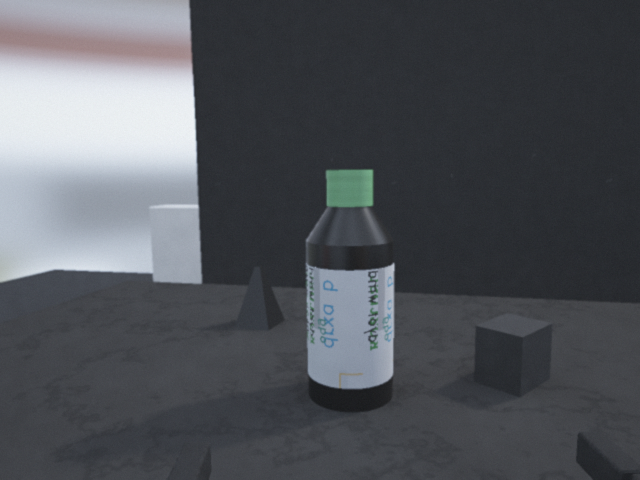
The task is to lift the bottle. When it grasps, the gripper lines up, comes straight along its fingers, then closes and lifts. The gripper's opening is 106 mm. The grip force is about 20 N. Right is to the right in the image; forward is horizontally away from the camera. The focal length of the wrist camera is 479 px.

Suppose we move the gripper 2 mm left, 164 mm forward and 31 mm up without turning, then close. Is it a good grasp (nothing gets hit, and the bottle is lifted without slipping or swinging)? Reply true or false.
true

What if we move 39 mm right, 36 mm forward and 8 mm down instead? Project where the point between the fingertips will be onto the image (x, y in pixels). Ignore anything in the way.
(487, 415)

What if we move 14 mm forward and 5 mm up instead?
(388, 412)
